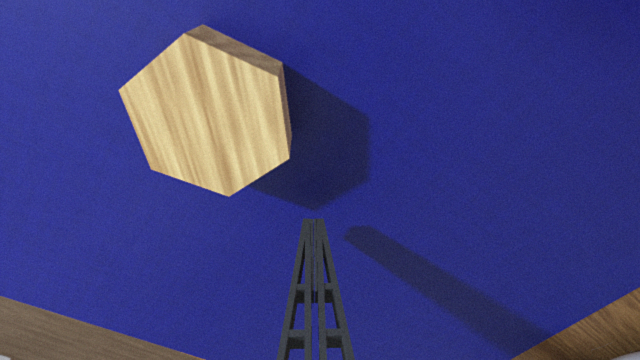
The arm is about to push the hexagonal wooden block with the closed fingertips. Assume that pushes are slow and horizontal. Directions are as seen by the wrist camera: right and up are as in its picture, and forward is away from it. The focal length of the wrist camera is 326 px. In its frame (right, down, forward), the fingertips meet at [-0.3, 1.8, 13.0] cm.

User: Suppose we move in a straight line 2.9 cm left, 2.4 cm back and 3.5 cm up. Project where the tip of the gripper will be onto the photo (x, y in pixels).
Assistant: [222, 128]

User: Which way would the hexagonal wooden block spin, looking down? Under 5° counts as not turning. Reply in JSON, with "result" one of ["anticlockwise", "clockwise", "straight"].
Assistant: {"result": "straight"}

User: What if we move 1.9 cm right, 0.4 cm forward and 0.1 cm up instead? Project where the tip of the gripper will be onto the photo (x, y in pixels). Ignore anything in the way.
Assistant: [360, 222]

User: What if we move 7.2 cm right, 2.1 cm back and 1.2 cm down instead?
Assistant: [525, 270]
